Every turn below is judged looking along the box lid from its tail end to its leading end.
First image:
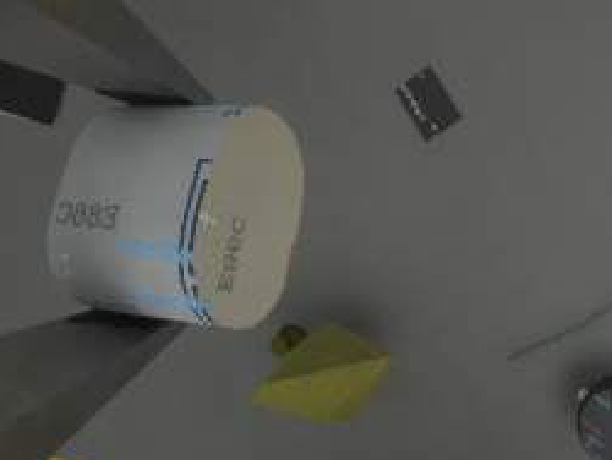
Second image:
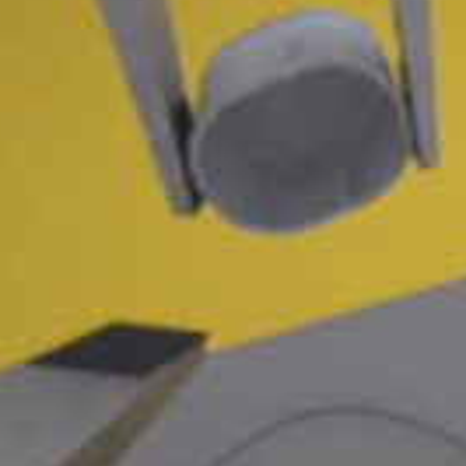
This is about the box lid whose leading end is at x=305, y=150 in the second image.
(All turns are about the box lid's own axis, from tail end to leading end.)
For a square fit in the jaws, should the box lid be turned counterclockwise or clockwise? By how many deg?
Counterclockwise, 14°
